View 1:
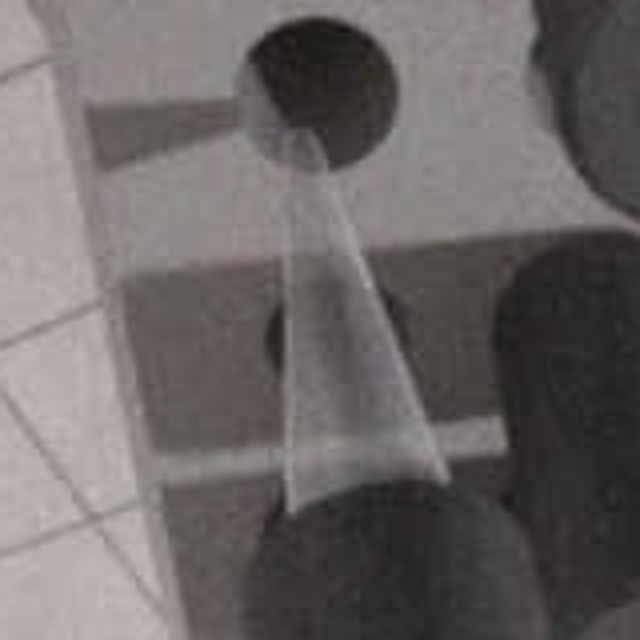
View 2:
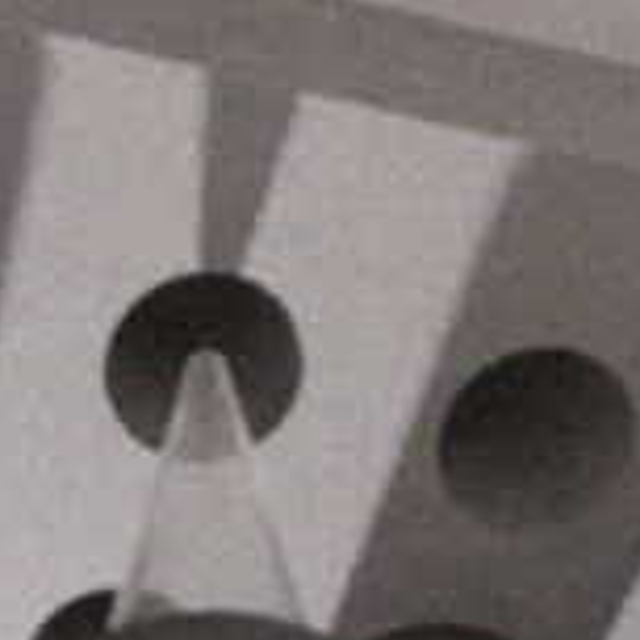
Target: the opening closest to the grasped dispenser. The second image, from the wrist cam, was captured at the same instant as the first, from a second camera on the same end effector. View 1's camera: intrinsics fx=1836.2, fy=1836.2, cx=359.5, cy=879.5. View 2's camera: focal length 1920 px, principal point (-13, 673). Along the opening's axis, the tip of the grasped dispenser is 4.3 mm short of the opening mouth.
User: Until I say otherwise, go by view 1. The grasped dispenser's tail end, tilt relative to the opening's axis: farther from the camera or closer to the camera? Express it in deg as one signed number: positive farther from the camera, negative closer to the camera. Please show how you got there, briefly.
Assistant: Tip at (299, 140)
30 mm back along its center line: (356, 436)
If it were straight, that would be at (314, 411)
The difference has a component of 28.9 px farther from the camera
At about 13.08 px/mm, that's 28.9 / 13.08 = 2.2 mm
Its tail end leans asin(2.2 / 30) = 4° that way, so its tip points closer to the camera
Answer: 4

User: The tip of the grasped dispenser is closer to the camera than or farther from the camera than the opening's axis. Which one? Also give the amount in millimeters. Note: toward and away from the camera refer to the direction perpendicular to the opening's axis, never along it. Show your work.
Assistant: View 1: tip at (299, 140), opening at (316, 97)
View 2: tip at (206, 368), opening at (203, 369)
Let g be the gap along the axis, d the offset away from view 1's camera, and s the offset to the right in view 1
s ≈ -1.4 mm
In view 1 it looks 2.7 mm out along the axis: 0.49 g + 0.87 d + 0.01 s = 2.7
In view 2 it looks 0.0 mm out along the axis: 0.35 g - 0.51 d + 0.79 s = 0.0
Solving: g = 4.2 mm, d = 0.7 mm
Answer: farther, 0.7 mm

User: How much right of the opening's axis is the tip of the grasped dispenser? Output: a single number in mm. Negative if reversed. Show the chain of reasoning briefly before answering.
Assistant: Tip at (299, 140), opening at (316, 97)
Gap along the axis ≈ 4.3 mm
Pushed straight in, it lands at (297, 108)
Its miss has a component of 19.7 px left
Scale that way ≈ 13.88 px/mm
Offset = 19.7 / 13.88 = 1.4 mm
Answer: -1.4

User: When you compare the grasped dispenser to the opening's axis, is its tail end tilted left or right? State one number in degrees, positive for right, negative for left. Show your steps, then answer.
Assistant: Tip at (299, 140)
30 mm back along its center line: (356, 436)
If it were straight, that would be at (314, 411)
The difference has a component of 40.7 px right
At about 16.28 px/mm, that's 40.7 / 16.28 = 2.5 mm
Its tail end leans asin(2.5 / 30) = 5° that way, so its tip points left
Answer: 5
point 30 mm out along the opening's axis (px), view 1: (334, 357)
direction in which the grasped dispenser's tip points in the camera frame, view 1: [-0.14, -0.83, 0.54]
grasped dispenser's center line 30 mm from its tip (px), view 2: (208, 635)
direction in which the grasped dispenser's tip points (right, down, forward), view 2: [0.09, -0.53, 0.85]
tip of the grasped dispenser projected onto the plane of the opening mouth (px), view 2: (199, 344)
